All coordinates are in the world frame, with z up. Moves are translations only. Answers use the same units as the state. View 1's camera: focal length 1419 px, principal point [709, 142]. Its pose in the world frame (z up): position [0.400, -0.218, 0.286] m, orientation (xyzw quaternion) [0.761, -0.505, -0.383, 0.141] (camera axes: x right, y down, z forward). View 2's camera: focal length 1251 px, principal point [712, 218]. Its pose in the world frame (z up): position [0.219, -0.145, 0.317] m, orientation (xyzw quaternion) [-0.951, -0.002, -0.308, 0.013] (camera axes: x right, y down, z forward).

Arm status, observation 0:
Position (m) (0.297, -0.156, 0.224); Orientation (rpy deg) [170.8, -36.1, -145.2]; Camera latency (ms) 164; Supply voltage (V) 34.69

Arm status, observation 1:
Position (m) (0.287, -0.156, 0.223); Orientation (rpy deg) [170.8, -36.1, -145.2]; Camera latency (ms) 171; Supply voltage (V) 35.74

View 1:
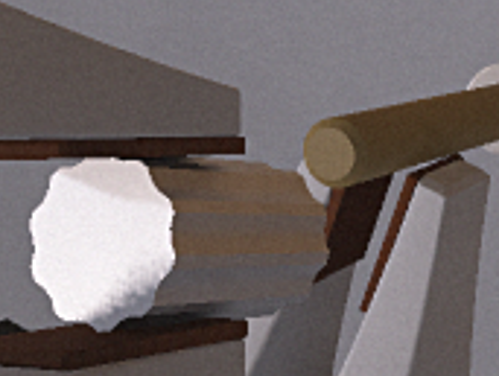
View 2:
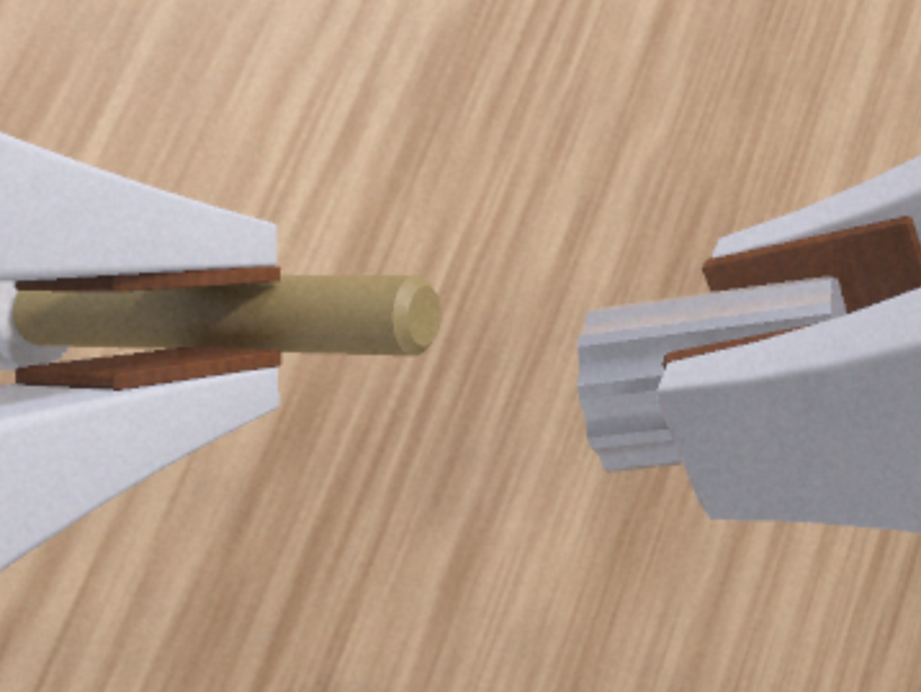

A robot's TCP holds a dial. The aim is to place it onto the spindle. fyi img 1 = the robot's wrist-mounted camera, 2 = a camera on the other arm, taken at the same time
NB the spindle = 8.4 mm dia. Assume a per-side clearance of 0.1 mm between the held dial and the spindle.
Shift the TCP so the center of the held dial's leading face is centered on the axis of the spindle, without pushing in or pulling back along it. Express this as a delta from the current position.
(0.003, 0.007, -0.002)

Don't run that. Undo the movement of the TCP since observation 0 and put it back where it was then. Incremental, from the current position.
(0.010, 0.000, 0.001)
